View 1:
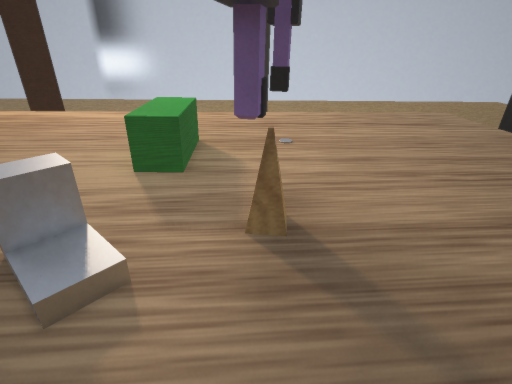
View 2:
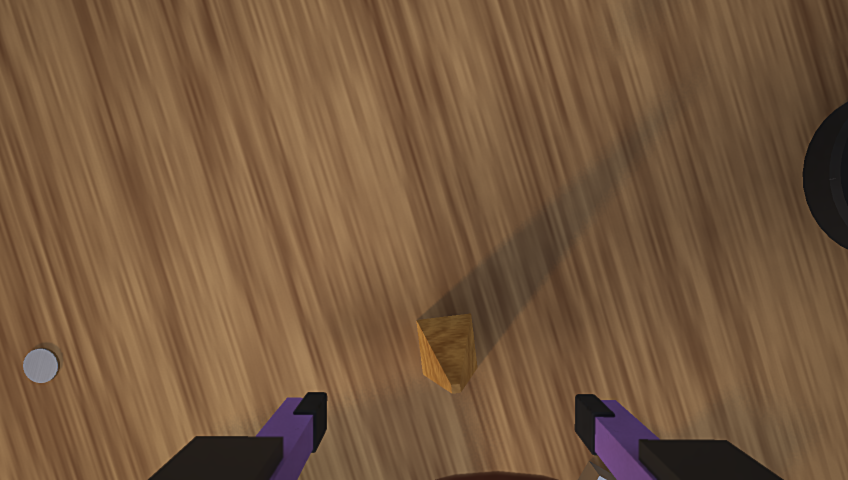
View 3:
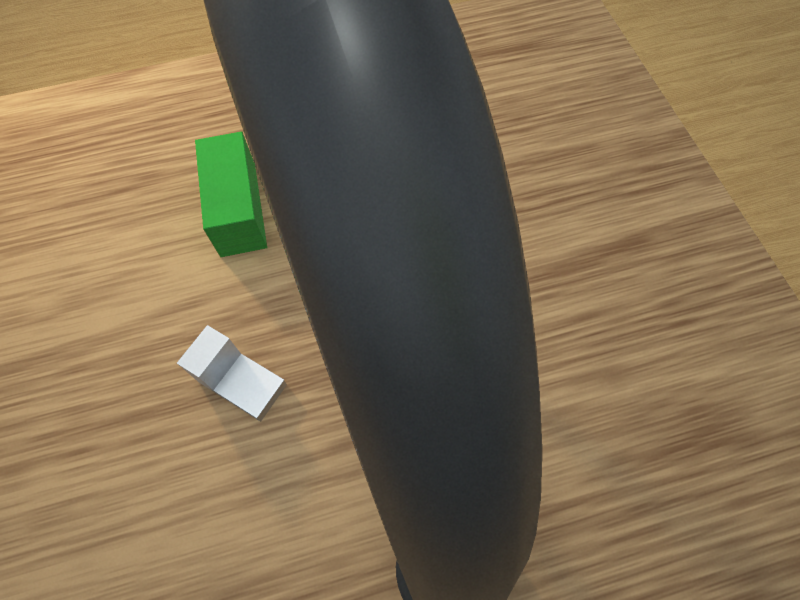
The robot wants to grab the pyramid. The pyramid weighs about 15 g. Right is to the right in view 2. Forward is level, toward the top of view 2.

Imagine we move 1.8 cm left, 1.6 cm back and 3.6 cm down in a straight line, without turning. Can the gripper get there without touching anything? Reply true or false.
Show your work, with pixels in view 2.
Path of the gripper's tip: [450, 412] to [403, 418]
Height above the table: 9.0 cm to 5.4 cm
Nothing is in the way.
Answer: true
